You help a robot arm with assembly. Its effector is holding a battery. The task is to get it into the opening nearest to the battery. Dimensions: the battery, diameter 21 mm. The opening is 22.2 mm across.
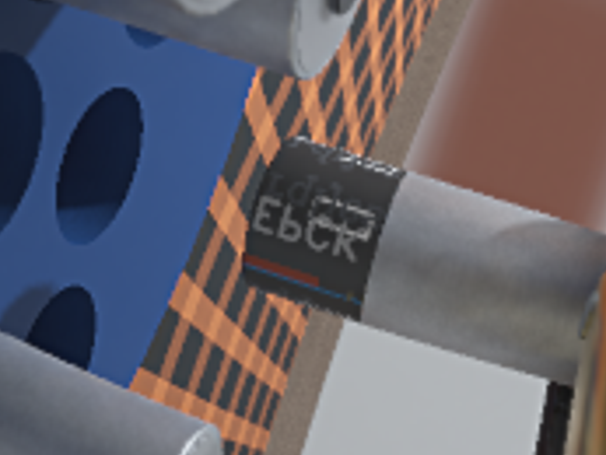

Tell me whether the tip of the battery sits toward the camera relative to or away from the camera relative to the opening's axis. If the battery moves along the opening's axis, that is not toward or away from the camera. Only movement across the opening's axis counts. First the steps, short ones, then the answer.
Tip at [270, 210], opening at [101, 166]
Gap along the axis ≈ 24.8 mm
Pushed straight in, it lands at [118, 155]
Its miss has a component of 11.8 px away from the camera
Scale that way ≈ 3.23 px/mm
Offset = 11.8 / 3.23 = 3.7 mm
So: away
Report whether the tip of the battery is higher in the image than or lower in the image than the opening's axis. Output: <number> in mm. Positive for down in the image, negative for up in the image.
-2.3
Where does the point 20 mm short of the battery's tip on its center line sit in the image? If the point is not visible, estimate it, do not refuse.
[410, 255]
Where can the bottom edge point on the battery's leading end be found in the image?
[247, 286]
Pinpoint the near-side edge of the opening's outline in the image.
[63, 153]
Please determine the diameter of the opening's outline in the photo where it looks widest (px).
165
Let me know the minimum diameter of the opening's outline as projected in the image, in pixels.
74
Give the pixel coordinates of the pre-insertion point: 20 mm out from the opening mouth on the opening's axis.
[225, 212]
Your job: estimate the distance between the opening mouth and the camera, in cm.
11.7 cm
